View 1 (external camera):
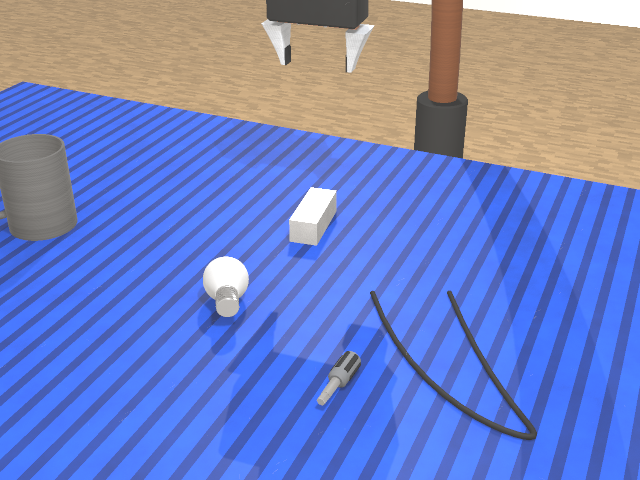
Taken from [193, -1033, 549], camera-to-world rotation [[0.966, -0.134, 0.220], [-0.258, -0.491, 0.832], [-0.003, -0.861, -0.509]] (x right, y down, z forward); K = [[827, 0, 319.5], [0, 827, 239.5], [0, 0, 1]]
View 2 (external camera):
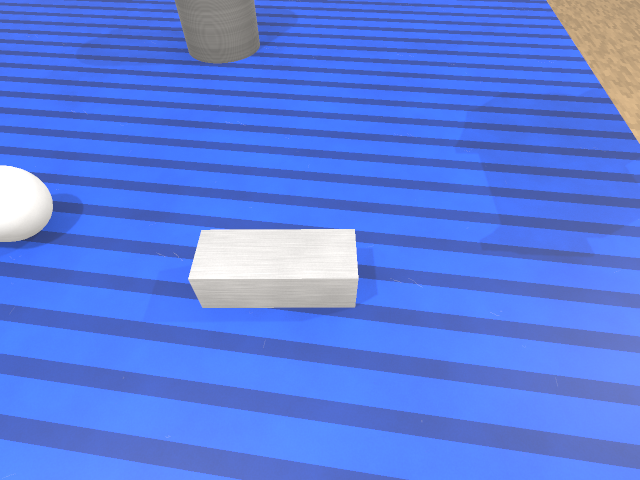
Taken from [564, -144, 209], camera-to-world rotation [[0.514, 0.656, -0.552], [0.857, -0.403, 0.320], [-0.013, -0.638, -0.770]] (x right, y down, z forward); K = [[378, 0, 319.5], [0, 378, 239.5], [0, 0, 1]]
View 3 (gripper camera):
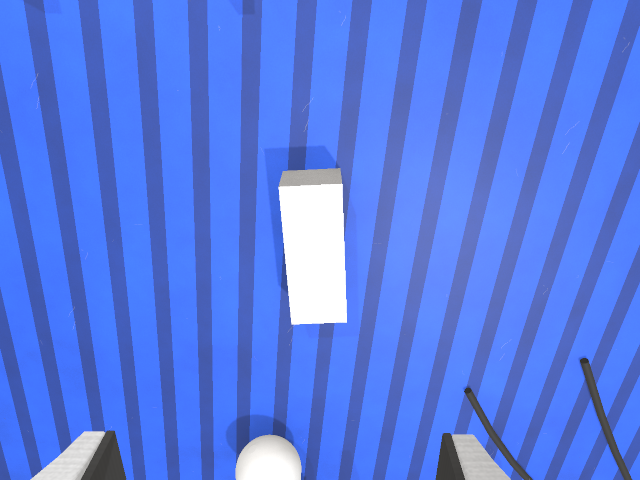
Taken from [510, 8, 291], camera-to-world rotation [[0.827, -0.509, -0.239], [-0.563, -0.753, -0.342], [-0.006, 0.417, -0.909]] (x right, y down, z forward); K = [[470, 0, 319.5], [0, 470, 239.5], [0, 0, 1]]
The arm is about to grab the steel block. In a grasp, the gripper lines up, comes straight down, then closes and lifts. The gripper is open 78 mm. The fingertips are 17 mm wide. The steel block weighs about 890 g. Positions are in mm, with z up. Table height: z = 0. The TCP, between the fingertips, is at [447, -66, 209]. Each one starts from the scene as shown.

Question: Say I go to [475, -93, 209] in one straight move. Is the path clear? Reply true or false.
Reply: true

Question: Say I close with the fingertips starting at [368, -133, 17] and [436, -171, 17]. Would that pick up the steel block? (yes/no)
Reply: no

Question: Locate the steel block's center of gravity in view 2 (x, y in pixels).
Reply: [278, 268]

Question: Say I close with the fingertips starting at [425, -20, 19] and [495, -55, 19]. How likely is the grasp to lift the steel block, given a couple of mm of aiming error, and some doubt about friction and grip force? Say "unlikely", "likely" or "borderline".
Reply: unlikely

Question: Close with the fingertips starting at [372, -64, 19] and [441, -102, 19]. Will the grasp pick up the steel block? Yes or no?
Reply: No

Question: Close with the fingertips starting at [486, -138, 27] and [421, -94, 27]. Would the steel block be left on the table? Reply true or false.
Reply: true

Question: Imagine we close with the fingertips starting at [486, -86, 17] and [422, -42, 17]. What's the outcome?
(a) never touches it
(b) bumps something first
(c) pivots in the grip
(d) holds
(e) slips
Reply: c

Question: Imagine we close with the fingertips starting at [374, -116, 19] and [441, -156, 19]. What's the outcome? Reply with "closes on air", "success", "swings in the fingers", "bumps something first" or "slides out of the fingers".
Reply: swings in the fingers

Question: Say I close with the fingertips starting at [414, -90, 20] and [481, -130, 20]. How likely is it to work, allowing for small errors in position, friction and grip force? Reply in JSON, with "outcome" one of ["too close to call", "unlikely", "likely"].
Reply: {"outcome": "too close to call"}
